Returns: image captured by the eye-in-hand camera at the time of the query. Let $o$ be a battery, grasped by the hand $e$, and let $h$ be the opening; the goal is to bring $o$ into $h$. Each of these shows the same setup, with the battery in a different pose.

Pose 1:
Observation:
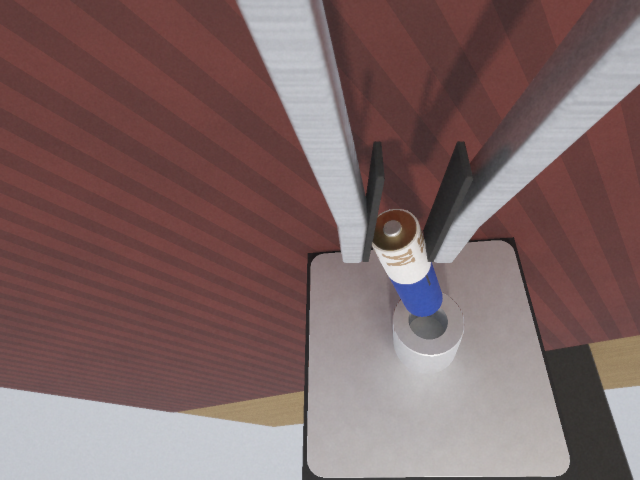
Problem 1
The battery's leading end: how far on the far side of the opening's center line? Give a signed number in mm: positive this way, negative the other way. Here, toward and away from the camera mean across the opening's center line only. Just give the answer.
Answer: 3.4
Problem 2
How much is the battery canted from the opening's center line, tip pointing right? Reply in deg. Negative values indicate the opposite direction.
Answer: 11
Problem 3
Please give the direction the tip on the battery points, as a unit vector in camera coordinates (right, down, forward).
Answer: [0.35, 0.49, 0.80]
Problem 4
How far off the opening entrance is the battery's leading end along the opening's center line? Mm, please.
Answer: 13.0 mm

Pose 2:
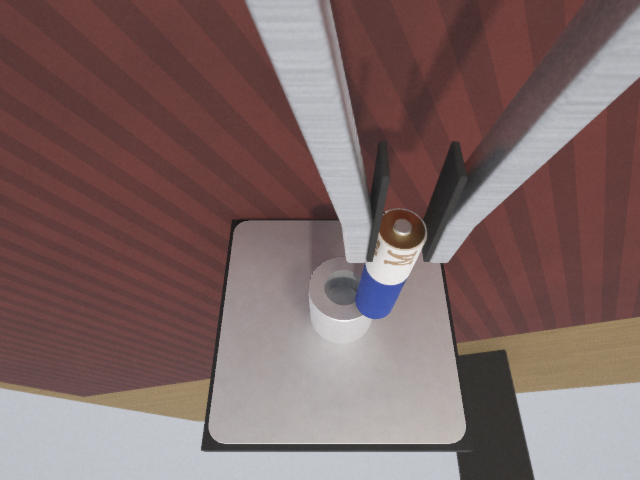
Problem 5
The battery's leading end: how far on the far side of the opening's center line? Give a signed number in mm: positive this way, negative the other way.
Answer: -4.6
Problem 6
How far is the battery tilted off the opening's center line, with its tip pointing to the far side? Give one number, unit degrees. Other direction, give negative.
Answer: -1
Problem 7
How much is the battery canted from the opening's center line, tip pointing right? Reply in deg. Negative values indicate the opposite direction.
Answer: -3
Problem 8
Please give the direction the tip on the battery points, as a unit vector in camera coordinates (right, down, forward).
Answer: [-0.05, 0.52, 0.85]
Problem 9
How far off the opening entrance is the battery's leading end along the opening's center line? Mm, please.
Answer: 2.5 mm
